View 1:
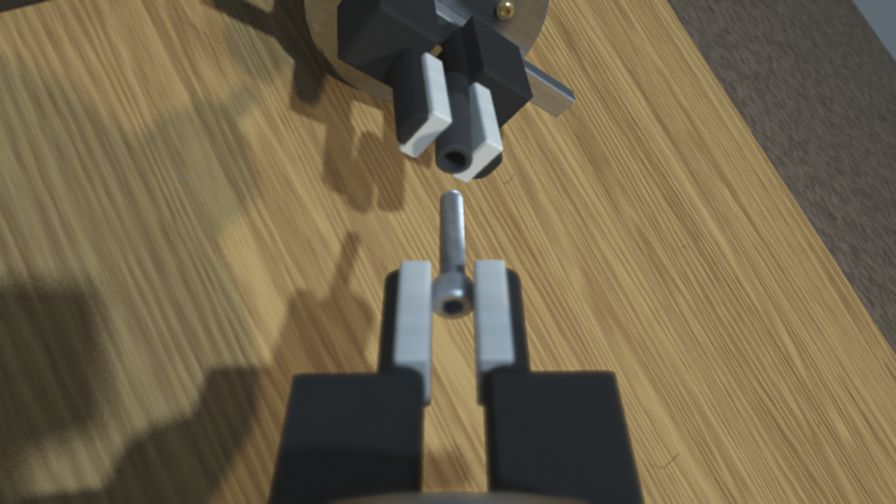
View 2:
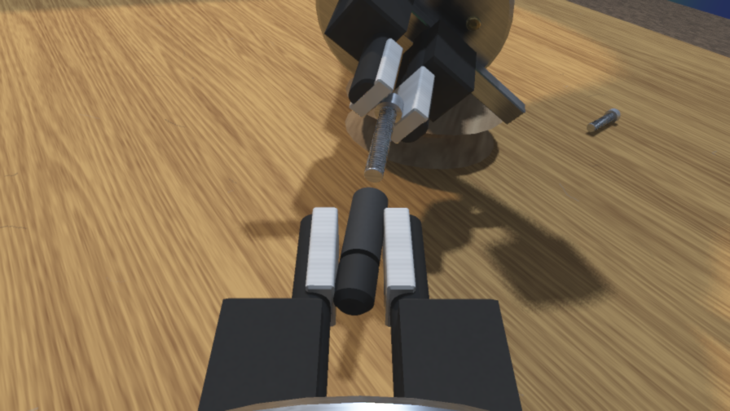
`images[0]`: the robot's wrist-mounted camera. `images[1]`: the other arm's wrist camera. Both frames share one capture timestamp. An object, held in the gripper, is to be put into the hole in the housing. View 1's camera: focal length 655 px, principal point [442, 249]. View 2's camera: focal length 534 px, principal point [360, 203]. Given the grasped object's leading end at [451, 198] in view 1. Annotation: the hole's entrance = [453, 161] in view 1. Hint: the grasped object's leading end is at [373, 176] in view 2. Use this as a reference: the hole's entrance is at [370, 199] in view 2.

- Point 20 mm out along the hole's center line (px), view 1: [455, 226]
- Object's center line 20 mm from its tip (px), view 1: [452, 265]
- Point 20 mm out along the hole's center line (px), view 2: [379, 146]
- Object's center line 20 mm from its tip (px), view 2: [385, 125]
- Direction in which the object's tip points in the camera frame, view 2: [-0.18, 0.72, -0.67]
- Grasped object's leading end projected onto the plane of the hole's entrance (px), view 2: [368, 204]
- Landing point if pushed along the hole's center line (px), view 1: [450, 166]
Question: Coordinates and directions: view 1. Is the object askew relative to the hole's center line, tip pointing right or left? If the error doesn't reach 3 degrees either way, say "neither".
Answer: neither
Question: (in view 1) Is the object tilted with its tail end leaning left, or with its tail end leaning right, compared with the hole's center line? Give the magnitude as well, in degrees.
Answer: 0 degrees
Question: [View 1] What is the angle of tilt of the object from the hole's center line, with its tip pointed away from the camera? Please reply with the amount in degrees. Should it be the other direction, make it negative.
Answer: 4
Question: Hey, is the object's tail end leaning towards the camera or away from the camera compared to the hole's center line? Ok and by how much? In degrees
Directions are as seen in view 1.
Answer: 4 degrees towards
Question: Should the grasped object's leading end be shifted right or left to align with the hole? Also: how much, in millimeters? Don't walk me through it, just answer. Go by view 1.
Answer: 0.7 mm right
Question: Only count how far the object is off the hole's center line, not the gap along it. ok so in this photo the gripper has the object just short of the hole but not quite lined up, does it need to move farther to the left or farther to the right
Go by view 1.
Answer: farther to the right
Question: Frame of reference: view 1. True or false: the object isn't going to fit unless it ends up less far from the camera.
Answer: True
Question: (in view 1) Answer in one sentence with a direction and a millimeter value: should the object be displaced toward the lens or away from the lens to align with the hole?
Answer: It should be displaced 1.7 mm toward the lens.
